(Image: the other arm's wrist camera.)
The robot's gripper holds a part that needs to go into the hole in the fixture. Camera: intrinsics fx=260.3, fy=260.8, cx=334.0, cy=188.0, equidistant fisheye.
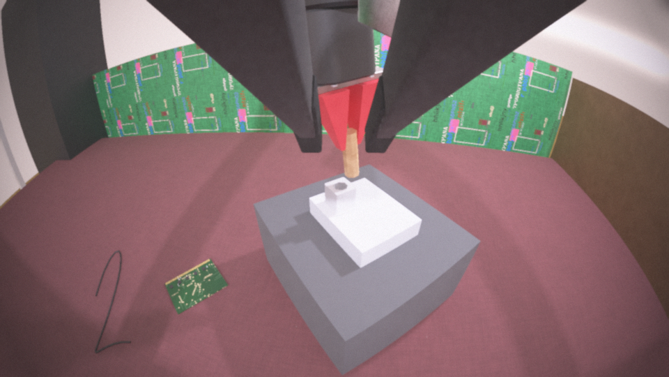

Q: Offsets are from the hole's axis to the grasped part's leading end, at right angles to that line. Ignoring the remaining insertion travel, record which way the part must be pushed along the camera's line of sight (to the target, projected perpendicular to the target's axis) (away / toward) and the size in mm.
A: Toward, 4 mm

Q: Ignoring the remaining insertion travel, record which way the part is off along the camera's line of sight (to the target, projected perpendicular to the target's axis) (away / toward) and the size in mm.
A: Away, 4 mm

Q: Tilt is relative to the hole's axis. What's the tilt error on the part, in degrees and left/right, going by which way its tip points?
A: 6° right

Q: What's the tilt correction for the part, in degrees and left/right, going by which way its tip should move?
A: 6° left

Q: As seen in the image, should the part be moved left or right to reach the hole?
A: Left

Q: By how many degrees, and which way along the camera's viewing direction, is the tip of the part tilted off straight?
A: 4° away from the camera

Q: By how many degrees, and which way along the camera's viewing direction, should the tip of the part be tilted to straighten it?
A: 4° toward the camera
